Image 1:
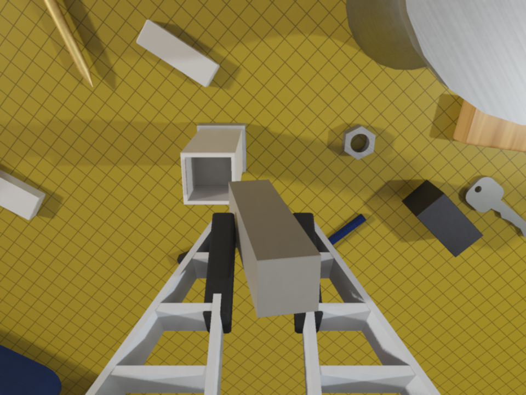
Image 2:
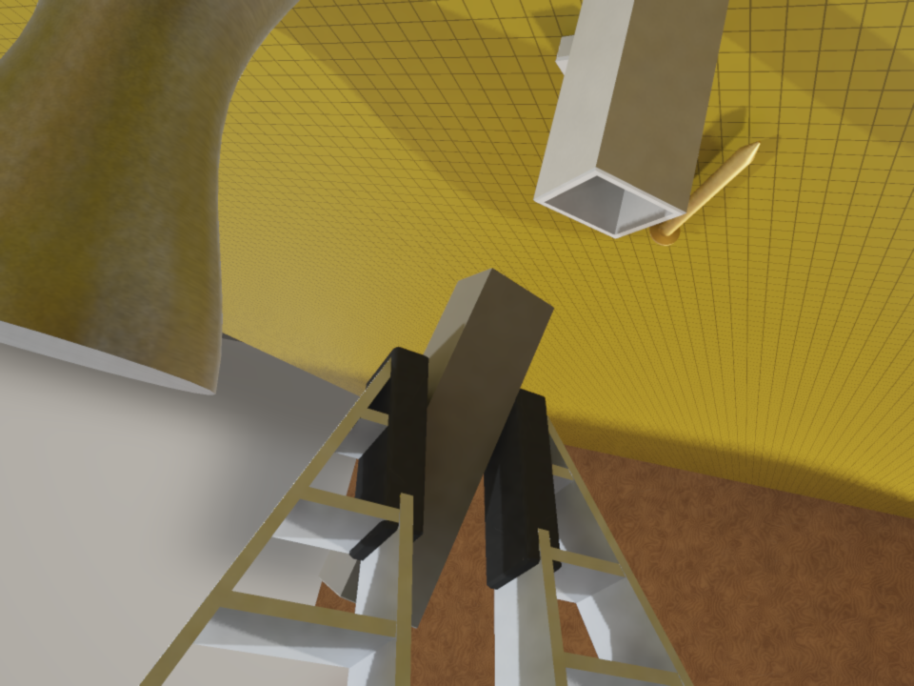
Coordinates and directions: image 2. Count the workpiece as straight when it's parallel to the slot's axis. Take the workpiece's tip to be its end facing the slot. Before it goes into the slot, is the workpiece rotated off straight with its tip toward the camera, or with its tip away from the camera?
It's rotated with its tip away from the camera.
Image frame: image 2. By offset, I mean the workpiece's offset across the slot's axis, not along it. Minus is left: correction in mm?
15.4 mm
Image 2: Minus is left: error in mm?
-15.4 mm
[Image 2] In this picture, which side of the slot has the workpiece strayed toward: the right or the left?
It has strayed toward the left.
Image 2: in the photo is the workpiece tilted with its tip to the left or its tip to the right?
right
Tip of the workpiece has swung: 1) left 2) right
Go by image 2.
2
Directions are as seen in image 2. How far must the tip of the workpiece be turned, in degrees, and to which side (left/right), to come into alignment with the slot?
9 degrees, left
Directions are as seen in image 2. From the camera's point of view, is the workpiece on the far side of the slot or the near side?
The near side
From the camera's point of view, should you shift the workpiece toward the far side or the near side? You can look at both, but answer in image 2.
The far side
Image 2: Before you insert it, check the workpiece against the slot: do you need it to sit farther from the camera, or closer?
Farther
